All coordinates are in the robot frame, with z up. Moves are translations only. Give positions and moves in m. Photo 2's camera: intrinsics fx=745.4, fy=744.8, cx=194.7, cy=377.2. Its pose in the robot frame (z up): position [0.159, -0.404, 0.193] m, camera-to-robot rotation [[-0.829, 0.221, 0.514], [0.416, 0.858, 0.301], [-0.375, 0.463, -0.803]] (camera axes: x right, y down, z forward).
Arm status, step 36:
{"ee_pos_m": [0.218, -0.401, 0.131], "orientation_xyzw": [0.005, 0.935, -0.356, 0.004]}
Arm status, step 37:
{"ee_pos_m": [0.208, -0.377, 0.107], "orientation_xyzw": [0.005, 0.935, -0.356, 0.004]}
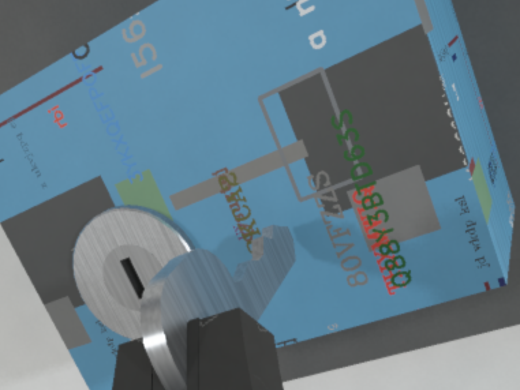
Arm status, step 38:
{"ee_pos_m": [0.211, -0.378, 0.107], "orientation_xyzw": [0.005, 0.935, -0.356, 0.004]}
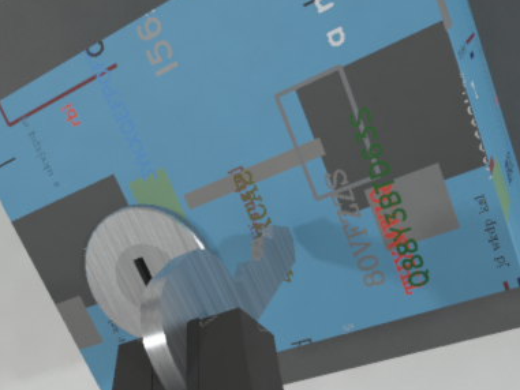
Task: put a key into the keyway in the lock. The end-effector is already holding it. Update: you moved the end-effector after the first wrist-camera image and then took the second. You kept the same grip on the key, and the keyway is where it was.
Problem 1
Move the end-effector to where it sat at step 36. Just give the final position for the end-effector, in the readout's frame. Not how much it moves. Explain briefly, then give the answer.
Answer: Now at [0.211, -0.378, 0.107]
Move by [0.007, -0.023, 0.024]
x: 0.211 + 0.007 = 0.218
y: -0.378 - 0.023 = -0.401
z: 0.107 + 0.024 = 0.131
Final answer: [0.218, -0.401, 0.131]

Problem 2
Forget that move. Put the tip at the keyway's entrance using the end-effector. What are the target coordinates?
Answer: [0.243, -0.379, 0.107]

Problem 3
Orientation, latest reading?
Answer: [0.005, 0.935, -0.356, 0.004]

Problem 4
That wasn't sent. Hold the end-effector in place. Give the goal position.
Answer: [0.211, -0.378, 0.107]
